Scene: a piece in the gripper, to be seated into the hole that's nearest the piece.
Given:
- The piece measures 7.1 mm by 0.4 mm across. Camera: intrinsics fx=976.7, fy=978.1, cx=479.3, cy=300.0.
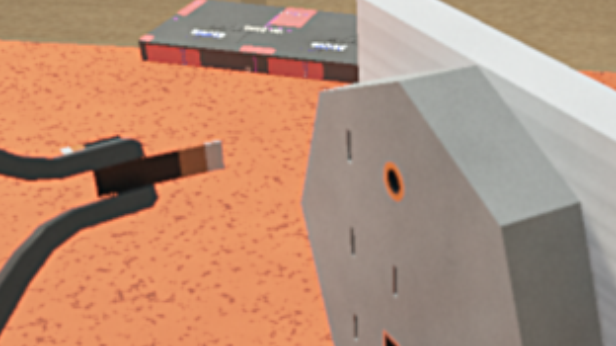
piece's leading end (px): (223, 154)
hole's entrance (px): (348, 146)
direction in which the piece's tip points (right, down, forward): [0.82, -0.29, 0.49]
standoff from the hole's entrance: 29.3 mm
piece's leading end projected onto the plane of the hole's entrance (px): (338, 128)
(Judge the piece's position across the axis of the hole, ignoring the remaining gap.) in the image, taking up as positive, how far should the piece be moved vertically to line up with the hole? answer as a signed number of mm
-4.6 mm
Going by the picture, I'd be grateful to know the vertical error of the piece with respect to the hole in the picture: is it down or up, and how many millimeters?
Up, 4.6 mm
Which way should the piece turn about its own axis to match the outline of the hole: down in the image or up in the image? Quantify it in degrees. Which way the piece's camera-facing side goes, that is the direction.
Hard to tell from this view: probably between 21.0° up and 9.0° down. A closer look or another angle would help.
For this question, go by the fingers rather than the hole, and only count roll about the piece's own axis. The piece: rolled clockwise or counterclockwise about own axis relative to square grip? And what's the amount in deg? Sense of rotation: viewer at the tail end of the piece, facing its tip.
Can't tell exactly from this view: probably between 28.0° clockwise and 2.0° counterclockwise. A closer look or another angle would help.
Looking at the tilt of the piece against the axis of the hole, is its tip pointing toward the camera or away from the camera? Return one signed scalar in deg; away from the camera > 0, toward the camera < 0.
0.1
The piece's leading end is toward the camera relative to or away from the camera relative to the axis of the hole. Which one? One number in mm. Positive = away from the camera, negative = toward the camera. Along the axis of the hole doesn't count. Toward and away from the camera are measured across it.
3.1
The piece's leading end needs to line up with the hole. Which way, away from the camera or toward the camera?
toward
